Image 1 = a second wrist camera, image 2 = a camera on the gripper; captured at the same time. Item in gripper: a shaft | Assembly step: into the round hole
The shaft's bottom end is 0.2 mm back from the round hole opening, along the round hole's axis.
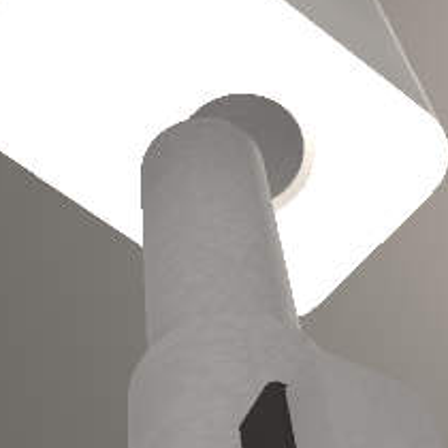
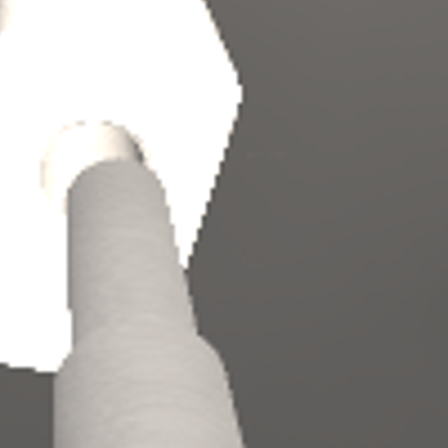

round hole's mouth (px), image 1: (240, 156)
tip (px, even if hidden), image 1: (201, 168)
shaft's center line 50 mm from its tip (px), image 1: (223, 340)
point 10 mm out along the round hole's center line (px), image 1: (245, 185)
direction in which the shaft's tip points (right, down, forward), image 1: [0.00, -0.50, 0.87]
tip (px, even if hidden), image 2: (115, 200)
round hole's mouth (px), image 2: (93, 177)
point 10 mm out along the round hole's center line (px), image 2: (95, 200)
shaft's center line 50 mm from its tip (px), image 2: (133, 342)
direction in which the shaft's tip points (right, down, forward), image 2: [0.00, -0.50, 0.87]
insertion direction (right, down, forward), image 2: [0.00, -0.50, 0.86]
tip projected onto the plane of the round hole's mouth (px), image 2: (115, 200)
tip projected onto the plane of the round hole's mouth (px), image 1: (201, 167)

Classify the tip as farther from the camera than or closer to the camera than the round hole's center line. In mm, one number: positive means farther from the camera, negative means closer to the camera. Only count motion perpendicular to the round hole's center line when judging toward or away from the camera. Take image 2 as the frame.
5.4

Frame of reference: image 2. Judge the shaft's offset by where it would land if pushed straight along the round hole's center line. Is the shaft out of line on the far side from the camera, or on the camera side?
On the far side from the camera, 5.4 mm.
